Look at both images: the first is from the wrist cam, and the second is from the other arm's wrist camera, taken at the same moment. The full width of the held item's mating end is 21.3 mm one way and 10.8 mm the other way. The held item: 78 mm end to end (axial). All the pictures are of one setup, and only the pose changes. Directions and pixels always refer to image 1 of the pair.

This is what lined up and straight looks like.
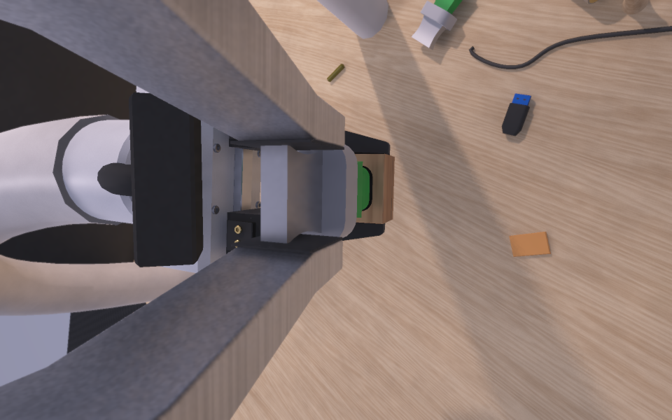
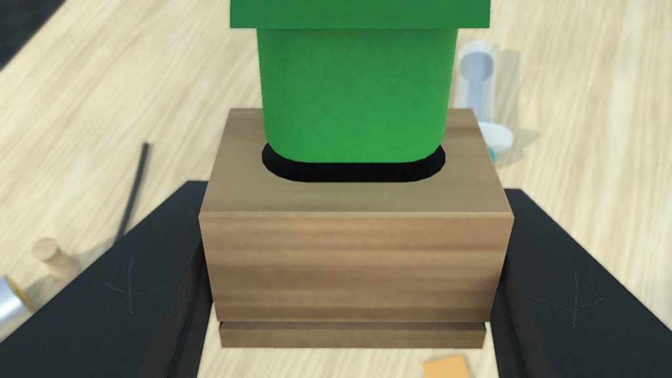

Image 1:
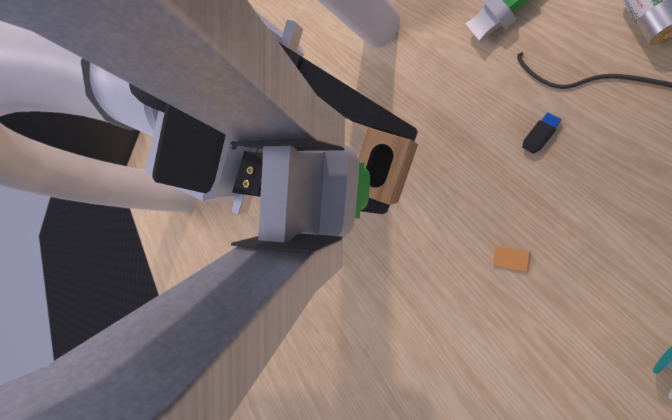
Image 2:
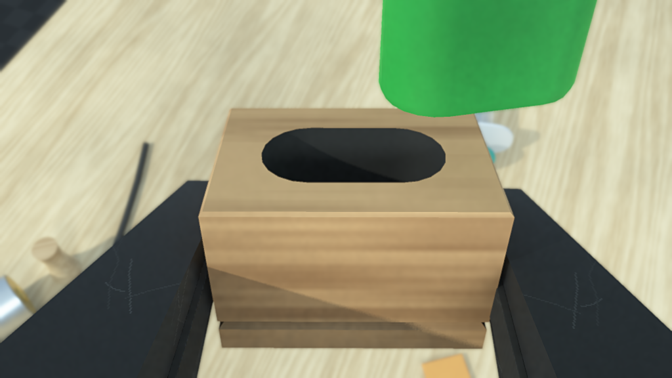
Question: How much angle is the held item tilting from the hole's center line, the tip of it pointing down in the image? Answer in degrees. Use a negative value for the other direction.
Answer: 0
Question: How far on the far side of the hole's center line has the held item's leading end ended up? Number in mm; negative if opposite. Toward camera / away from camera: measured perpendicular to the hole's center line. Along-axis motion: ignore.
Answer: 6.3
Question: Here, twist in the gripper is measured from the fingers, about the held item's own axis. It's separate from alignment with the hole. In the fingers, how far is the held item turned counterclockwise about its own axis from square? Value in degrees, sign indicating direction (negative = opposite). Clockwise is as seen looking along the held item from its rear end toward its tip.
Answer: -4
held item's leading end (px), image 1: (359, 188)
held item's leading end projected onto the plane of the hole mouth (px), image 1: (365, 188)
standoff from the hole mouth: 10.4 mm
